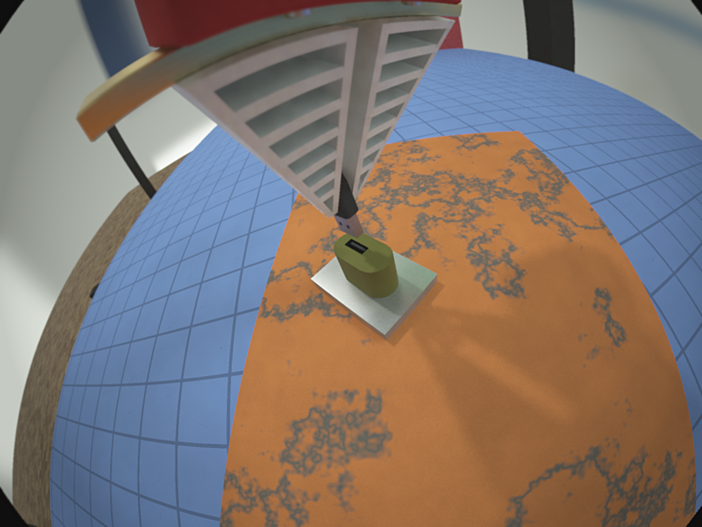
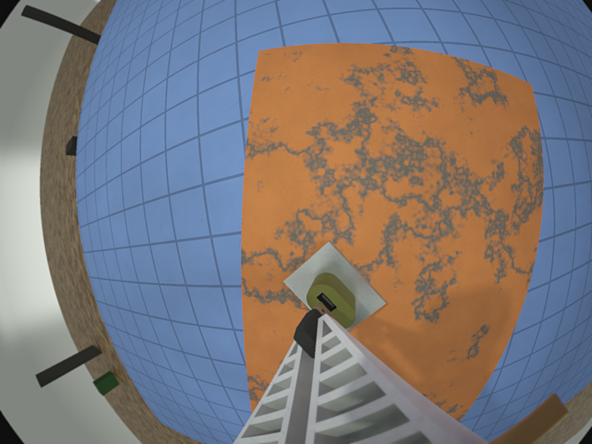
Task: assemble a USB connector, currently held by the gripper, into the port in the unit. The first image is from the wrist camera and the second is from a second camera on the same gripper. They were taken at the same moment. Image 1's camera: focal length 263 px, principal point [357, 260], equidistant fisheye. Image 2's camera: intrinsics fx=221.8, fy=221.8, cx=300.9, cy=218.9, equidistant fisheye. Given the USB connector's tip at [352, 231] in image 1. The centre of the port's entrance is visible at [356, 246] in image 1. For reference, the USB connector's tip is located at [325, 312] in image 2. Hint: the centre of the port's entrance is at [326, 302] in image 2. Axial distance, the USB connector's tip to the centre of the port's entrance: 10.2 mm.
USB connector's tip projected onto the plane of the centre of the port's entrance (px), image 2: [327, 303]
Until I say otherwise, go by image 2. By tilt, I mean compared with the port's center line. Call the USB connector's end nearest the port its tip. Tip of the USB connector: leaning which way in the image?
Right
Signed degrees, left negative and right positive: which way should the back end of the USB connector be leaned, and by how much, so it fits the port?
+5°
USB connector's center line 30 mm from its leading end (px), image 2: [310, 342]
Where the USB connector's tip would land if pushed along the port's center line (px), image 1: [357, 247]
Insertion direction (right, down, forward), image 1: [0.24, 0.65, 0.72]
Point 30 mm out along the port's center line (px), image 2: [318, 331]
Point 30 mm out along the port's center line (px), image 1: [338, 196]
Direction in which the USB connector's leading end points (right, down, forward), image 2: [0.30, -0.04, 0.95]
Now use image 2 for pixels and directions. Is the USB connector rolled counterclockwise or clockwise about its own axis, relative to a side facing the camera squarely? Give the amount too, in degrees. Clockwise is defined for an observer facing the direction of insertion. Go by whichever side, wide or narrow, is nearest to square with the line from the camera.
Clockwise, 27°
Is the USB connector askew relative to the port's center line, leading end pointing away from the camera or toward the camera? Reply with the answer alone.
Away
